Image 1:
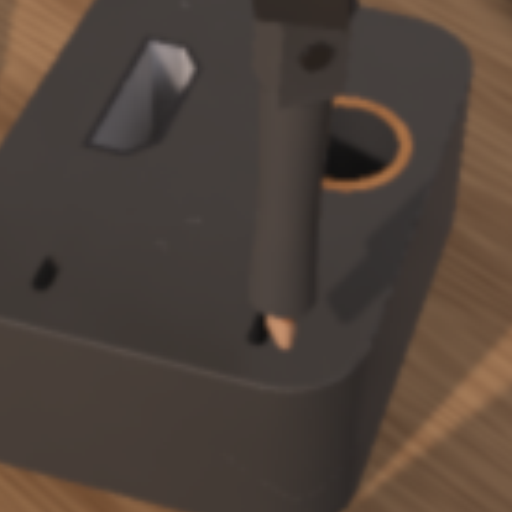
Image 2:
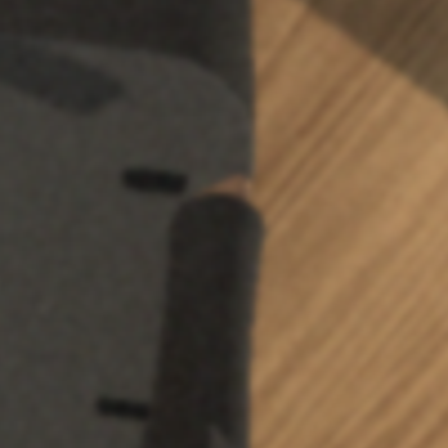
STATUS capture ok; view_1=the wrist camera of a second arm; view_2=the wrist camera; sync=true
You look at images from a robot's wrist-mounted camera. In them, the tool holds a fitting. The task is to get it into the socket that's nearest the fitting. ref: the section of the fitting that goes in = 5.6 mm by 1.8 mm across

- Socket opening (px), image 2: [154, 181]
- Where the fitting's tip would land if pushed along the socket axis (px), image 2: [221, 153]
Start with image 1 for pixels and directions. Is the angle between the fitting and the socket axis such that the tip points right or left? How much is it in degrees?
1.4° left
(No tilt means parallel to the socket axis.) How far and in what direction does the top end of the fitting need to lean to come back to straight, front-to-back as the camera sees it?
1.9° toward the camera
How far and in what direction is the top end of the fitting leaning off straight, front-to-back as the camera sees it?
1.9° away from the camera
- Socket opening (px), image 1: [262, 326]
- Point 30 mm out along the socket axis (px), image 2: [136, 388]
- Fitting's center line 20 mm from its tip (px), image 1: [289, 206]
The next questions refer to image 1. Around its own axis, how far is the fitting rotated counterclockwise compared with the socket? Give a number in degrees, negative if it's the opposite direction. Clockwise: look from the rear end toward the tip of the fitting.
+38.7
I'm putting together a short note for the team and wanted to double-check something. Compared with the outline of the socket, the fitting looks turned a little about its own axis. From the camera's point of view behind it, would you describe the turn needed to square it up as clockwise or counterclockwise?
Clockwise
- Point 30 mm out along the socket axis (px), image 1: [267, 146]
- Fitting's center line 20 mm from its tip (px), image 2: [208, 326]
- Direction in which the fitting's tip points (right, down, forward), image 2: [0.09, -0.56, 0.83]
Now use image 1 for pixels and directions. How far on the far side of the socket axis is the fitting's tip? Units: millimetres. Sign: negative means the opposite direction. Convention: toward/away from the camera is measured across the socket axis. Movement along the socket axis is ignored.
-6.7
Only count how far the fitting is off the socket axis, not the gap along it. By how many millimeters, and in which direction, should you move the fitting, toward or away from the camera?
6.7 mm away from the camera
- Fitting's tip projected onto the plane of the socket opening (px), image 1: [278, 368]
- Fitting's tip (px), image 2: [220, 192]
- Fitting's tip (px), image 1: [279, 332]
